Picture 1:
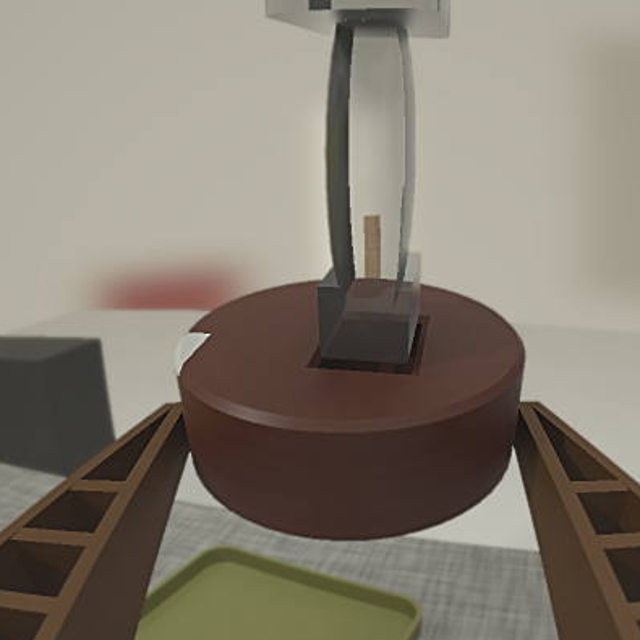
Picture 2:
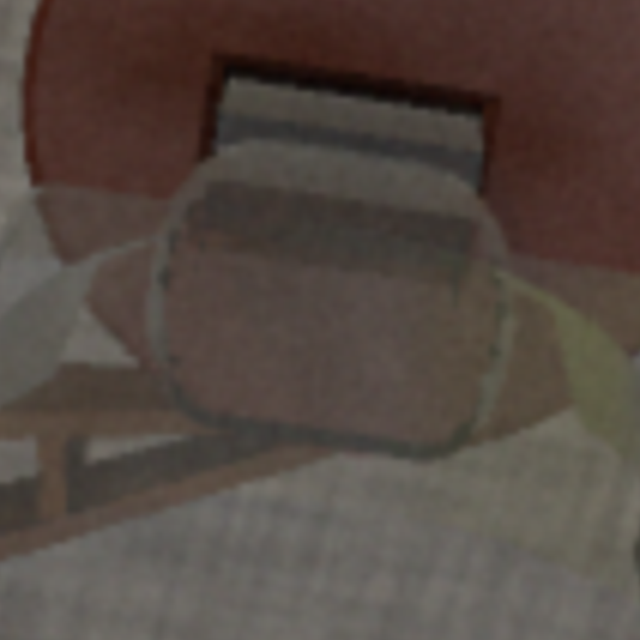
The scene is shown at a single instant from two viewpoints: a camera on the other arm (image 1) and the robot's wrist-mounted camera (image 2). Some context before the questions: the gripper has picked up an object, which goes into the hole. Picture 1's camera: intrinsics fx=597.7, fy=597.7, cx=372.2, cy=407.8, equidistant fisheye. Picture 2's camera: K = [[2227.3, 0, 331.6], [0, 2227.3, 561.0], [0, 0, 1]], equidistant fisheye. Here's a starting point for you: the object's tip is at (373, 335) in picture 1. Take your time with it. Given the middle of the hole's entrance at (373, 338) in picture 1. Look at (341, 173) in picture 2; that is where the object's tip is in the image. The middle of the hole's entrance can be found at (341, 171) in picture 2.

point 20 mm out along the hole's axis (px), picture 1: (373, 186)
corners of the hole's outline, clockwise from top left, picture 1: (343, 312), (422, 317), (411, 371), (315, 364)
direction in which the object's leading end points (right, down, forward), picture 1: [0.00, 0.86, 0.51]
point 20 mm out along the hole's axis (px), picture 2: (335, 264)
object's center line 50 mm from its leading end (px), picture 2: (321, 476)
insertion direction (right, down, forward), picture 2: [0.02, -0.43, 0.90]
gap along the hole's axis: 0.5 mm
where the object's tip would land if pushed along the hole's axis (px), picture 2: (341, 171)
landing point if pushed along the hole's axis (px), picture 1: (373, 338)
